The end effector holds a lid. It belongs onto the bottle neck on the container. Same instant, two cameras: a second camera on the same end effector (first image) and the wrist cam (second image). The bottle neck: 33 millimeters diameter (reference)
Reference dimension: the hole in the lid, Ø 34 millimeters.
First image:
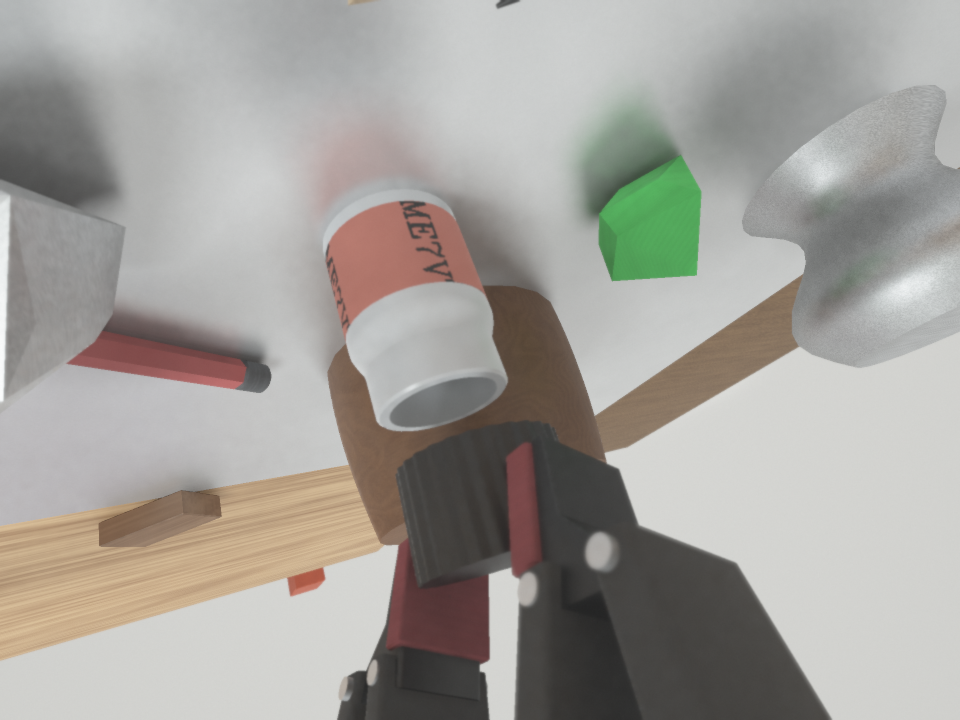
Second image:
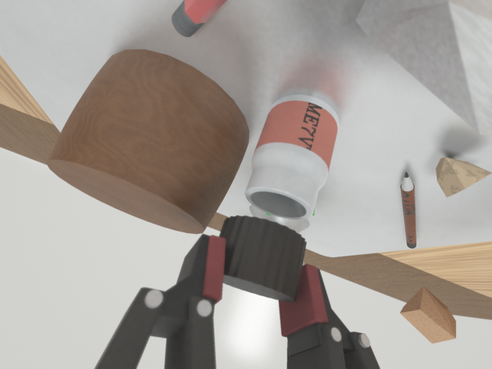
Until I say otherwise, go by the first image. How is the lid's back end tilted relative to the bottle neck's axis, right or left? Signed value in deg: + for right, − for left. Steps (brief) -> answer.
Leading end at (477, 456)
20 mm back along its center line: (501, 541)
If it were straight, that would be at (505, 540)
The difference has a component of 4.2 px left
At about 4.55 px/mm, that's 4.2 / 4.55 = 0.9 mm
Its back end leans asin(0.9 / 20) = 3° that way, so its leading end points right
Final answer: -3
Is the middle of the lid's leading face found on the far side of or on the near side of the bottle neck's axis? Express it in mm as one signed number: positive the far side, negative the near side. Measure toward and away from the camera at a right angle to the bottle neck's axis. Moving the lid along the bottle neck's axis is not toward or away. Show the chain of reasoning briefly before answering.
The first image: leading end at (477, 456), bottle neck at (444, 403)
The second image: leading end at (264, 234), bottle neck at (277, 205)
Let g be the gap along the axis, d the offset away from the first image's camera, and s the offset to the right in the first image
s ≈ 3.5 mm
In the first image it looks 14.1 mm out along the axis: 0.94 g + 0.34 d - 0.01 s = 14.1
In the second image it looks -2.1 mm across the axis (right is positive): -0.97 d + 0.25 s = -2.1
Solving: g = 13.9 mm, d = 3.1 mm
Final answer: 3.1
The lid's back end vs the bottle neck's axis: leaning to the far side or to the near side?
Near side
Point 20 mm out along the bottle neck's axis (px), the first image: (470, 483)
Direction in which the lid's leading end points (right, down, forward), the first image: [-0.27, -0.85, 0.44]
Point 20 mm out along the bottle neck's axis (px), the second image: (265, 246)
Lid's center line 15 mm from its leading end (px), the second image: (255, 266)
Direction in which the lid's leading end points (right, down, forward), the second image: [0.28, -0.85, 0.45]
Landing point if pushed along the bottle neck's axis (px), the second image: (272, 207)
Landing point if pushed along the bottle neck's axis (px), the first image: (459, 403)
